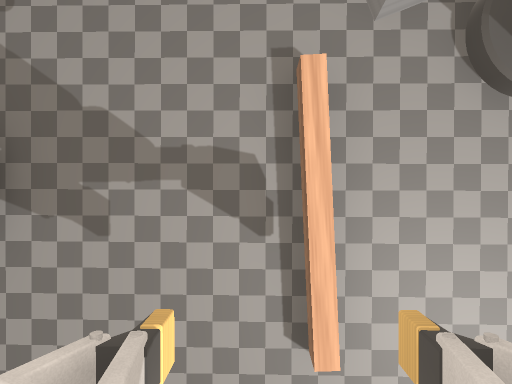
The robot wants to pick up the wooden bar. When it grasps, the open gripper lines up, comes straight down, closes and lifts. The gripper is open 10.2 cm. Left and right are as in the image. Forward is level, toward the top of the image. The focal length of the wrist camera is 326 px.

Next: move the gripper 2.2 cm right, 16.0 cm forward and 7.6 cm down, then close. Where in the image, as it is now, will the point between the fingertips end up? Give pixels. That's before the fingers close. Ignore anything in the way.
(310, 54)

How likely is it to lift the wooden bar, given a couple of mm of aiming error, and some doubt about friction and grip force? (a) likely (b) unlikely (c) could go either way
a

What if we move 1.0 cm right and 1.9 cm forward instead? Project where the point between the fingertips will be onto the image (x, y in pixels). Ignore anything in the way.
(307, 295)

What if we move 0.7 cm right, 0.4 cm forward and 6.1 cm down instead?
(289, 288)

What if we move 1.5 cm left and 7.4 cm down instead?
(256, 287)
